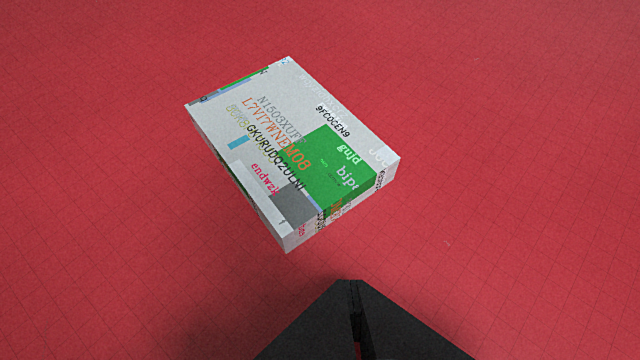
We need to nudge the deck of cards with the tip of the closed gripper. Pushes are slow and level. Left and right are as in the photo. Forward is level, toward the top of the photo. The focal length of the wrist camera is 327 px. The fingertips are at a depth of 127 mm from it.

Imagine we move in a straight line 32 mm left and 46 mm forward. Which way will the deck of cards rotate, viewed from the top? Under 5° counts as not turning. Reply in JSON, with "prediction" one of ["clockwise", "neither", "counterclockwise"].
{"prediction": "clockwise"}
